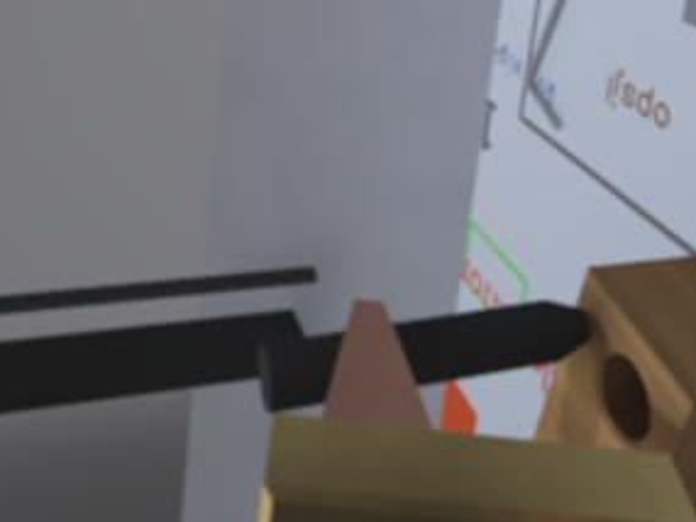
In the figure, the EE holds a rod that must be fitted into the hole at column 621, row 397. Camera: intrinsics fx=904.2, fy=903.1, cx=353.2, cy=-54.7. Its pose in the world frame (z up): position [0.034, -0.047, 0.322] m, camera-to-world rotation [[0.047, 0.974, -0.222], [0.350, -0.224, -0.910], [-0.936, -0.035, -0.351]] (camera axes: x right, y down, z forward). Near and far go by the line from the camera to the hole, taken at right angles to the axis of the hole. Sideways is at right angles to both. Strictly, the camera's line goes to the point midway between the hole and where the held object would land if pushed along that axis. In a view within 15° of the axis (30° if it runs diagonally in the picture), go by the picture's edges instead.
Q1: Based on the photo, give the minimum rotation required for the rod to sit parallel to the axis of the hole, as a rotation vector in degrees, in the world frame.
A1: [-4, -3, 0]
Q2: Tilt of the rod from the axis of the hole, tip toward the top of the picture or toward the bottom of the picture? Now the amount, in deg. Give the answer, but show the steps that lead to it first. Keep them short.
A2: Tip at (581, 325)
50 mm back along its center line: (304, 371)
If it were straight, that would be at (309, 361)
The difference has a component of 8.4 px toward the bottom of the picture
At about 6.98 px/mm, that's 8.4 / 6.98 = 1.2 mm
Its tail end leans asin(1.2 / 50) = 1° that way, so its tip points toward the top of the picture
Answer: 1 degree up
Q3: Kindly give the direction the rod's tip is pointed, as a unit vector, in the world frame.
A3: [-0.04, 0.08, -1.00]
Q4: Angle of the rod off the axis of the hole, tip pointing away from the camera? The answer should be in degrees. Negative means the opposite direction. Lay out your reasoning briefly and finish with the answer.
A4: Tip at (581, 325)
50 mm back along its center line: (304, 371)
If it were straight, that would be at (309, 361)
The difference has a component of 7.9 px further from the camera
At about 1.87 px/mm, that's 7.9 / 1.87 = 4.2 mm
Its tail end leans asin(4.2 / 50) = 5° that way, so its tip points nearer to the camera
Answer: -5
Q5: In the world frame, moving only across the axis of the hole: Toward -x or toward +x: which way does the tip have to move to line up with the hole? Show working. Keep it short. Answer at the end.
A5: Move toward the bottom of the picture ≈ 11.9 mm, along [0.97, 0.25, 0.00]
Move further from the camera ≈ -3.5 mm, along [0.25, -0.97, 0.00]
x: 11.9 × 0.97 + -3.5 × 0.25 = 10.7 mm
Answer: +x
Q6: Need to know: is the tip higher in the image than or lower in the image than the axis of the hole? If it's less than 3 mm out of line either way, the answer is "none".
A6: higher
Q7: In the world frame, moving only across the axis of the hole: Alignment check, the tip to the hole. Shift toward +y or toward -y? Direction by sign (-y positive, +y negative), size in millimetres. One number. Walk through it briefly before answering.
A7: Move toward the bottom of the picture ≈ 11.9 mm, along [0.97, 0.25, 0.00]
Move further from the camera ≈ -3.5 mm, along [0.25, -0.97, 0.00]
y: 11.9 × 0.25 + -3.5 × -0.97 = 6.4 mm
Answer: -6.4
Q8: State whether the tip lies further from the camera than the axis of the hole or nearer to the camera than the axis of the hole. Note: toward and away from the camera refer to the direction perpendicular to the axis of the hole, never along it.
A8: further
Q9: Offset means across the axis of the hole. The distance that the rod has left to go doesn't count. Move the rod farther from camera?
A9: No
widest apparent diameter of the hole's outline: 91 px
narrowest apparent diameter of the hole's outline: 45 px
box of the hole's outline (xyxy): [597, 354, 647, 442]
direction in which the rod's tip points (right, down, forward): [0.96, -0.03, 0.29]
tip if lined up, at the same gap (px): (610, 399)
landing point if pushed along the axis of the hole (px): (592, 323)
